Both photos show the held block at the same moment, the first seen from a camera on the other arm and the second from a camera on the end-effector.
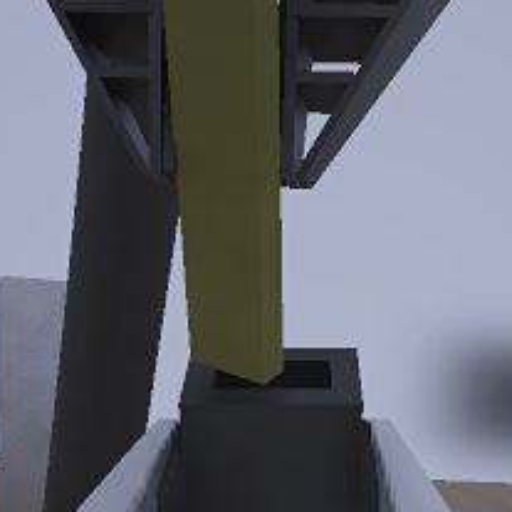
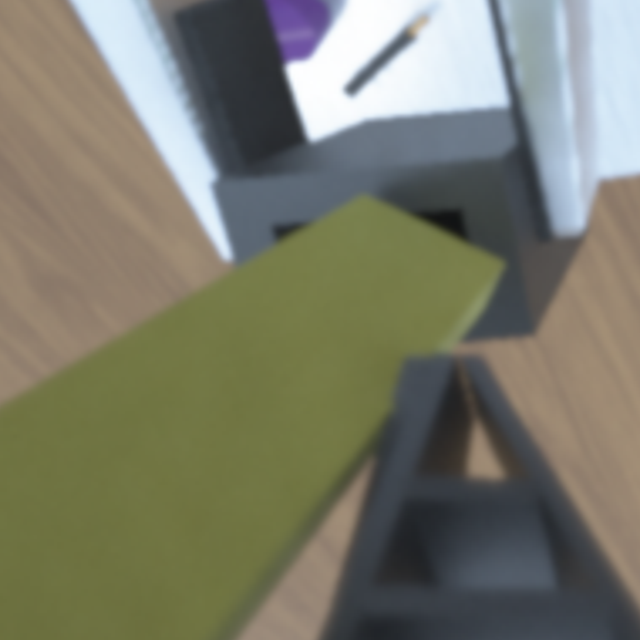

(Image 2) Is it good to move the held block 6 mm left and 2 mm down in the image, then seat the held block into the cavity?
No. Twist the held block 34° counterclockwise, as seen from its back end. Then make that move, and guide it straight in.

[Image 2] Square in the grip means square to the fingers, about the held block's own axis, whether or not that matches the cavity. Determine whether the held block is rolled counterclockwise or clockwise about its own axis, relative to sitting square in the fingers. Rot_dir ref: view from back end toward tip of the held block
clockwise
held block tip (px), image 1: (236, 365)
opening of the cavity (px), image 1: (272, 374)
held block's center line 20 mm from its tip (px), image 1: (231, 244)
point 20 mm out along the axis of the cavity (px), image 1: (270, 255)
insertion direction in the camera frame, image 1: [0.00, 0.85, 0.52]
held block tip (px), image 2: (425, 251)
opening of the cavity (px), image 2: (378, 262)
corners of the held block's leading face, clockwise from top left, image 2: (364, 193), (505, 262), (484, 307), (344, 240)
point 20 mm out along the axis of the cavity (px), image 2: (297, 331)
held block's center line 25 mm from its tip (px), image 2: (329, 338)
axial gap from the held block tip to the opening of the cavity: 2 mm
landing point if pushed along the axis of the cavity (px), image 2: (431, 245)
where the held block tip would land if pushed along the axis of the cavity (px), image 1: (237, 378)
